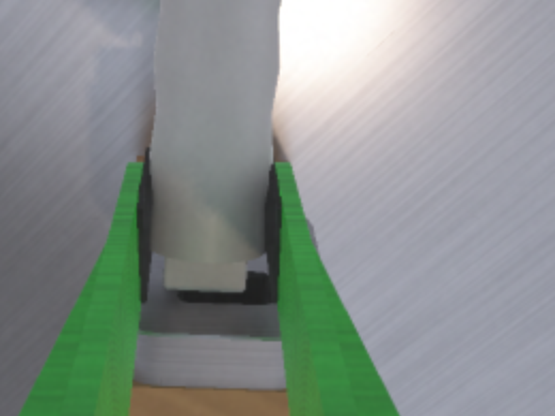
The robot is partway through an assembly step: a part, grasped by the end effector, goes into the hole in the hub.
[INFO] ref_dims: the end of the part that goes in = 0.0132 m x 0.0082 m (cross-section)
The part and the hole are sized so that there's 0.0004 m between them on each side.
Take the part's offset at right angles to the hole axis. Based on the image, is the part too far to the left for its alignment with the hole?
Yes

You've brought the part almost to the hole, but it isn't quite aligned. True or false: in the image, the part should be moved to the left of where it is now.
False

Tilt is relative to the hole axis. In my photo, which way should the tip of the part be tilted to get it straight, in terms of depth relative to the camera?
Away from the camera
